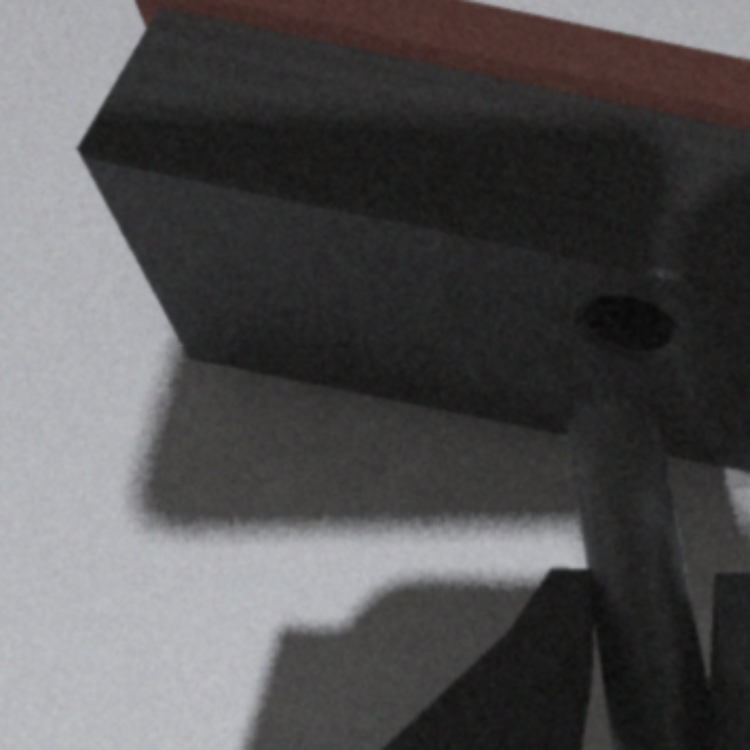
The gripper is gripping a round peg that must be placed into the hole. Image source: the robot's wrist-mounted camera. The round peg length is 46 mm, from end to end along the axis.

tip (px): (612, 425)
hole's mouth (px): (628, 330)
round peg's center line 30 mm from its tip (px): (652, 667)
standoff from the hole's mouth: 12.7 mm
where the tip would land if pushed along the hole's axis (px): (634, 335)
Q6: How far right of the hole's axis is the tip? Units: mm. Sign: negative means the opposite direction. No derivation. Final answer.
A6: 0.9
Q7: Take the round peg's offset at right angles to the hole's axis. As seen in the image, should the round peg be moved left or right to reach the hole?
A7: Left
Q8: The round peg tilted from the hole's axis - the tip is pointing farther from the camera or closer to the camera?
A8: farther
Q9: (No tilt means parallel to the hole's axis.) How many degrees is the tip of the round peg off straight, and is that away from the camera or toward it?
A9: 8°, away from the camera
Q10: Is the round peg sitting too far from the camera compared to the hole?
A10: Yes
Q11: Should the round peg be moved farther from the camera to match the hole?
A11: No
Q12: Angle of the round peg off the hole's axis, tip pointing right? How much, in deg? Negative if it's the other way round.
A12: -19
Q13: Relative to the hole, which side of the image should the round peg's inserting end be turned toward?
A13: Right
